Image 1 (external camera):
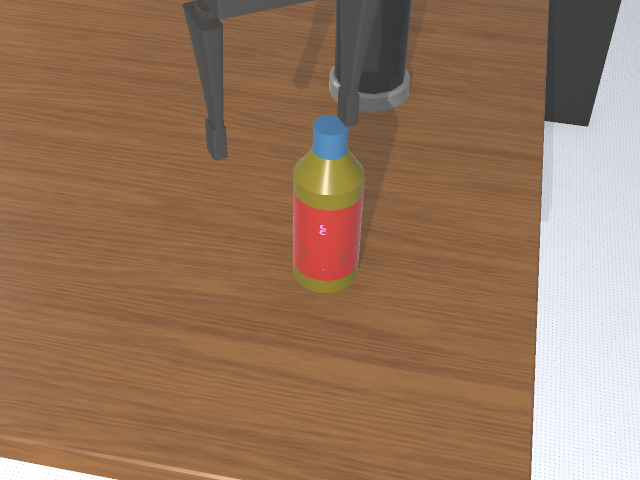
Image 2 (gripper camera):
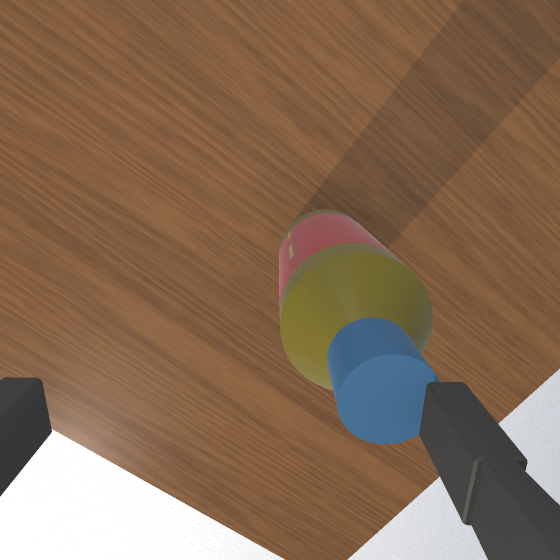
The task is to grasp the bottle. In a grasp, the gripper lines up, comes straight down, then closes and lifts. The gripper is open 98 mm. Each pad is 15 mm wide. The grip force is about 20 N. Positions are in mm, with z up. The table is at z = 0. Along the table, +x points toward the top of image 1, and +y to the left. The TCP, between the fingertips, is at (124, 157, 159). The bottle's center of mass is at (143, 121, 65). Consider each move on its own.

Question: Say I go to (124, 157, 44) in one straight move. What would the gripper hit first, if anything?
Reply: The bottle

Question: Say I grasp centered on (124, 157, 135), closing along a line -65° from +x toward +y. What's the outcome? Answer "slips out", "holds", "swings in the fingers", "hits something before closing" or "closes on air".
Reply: hits something before closing

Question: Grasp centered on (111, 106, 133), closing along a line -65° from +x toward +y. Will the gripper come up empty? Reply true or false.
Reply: true
